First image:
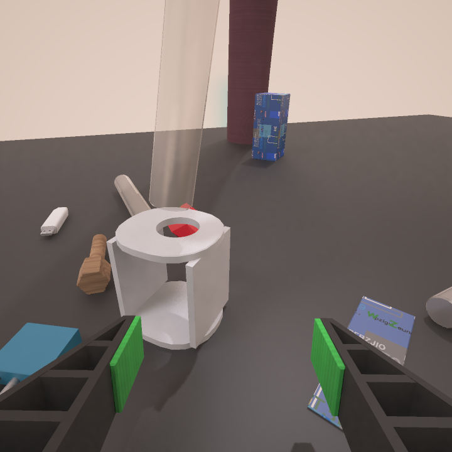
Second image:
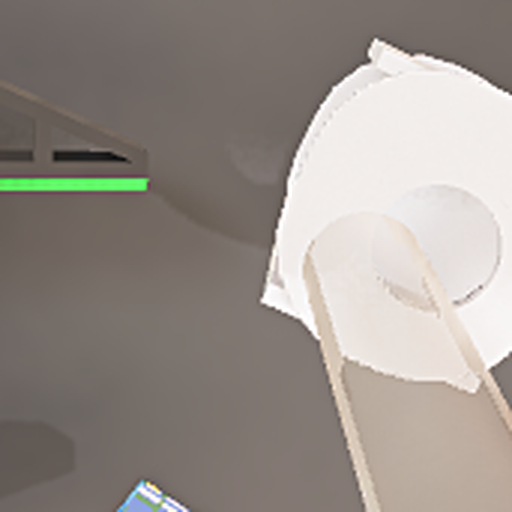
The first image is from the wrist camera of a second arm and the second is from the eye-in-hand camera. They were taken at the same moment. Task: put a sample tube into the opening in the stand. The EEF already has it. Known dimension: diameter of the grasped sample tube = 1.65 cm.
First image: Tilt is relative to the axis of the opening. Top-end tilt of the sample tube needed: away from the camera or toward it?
The top end needs tilting 5° toward the camera.
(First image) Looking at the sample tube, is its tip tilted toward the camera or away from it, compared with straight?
toward
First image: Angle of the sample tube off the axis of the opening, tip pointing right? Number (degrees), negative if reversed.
-10
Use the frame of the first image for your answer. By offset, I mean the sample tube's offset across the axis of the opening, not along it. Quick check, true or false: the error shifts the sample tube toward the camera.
True
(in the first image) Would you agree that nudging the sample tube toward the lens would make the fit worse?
Yes
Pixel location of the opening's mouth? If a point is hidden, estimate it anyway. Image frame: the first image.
(178, 226)
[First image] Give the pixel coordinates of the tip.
(170, 204)
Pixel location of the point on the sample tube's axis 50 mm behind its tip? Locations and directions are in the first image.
(186, 59)
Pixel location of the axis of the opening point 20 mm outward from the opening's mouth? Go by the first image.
(175, 183)
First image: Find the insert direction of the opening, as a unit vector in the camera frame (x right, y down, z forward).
[-0.02, 0.89, 0.46]
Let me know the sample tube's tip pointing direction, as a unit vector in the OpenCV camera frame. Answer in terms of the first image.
[-0.17, 0.92, 0.35]
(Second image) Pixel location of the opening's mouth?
(437, 248)
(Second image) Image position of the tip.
(363, 267)
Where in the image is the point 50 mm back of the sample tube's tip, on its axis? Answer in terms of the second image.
(430, 431)
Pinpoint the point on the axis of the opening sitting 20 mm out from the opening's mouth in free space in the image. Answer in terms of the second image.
(448, 275)
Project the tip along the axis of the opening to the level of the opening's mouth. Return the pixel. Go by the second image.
(360, 246)
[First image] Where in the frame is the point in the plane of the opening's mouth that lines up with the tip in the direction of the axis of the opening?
(173, 239)
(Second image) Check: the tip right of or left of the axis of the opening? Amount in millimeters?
left, 11 mm
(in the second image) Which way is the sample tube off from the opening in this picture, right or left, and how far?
Left, 11 mm
